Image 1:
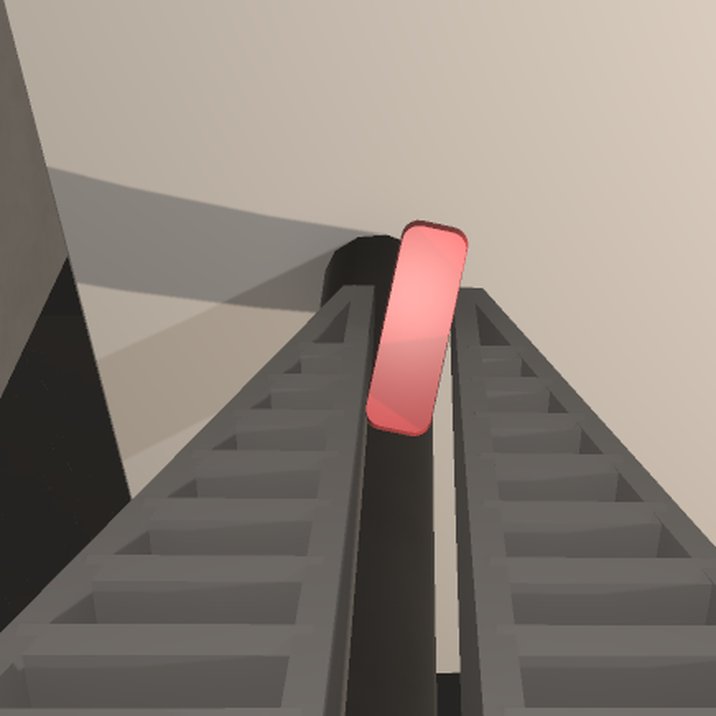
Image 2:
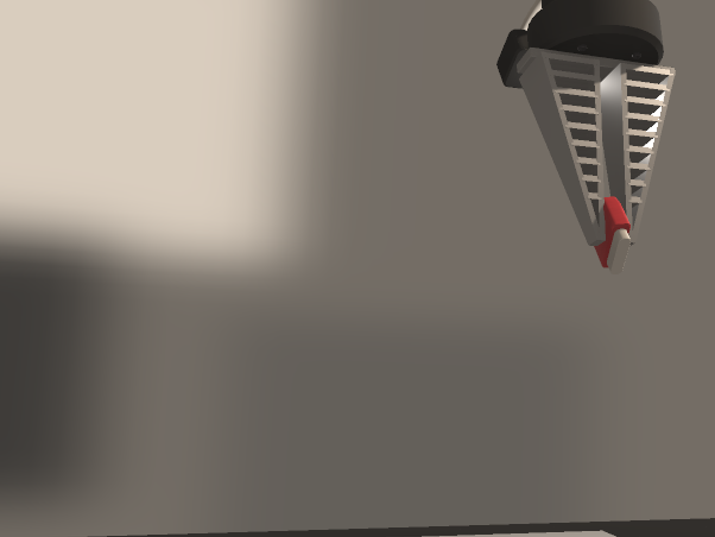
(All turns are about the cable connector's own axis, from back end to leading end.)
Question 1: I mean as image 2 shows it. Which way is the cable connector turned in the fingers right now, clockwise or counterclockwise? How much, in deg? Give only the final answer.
counterclockwise, 11°
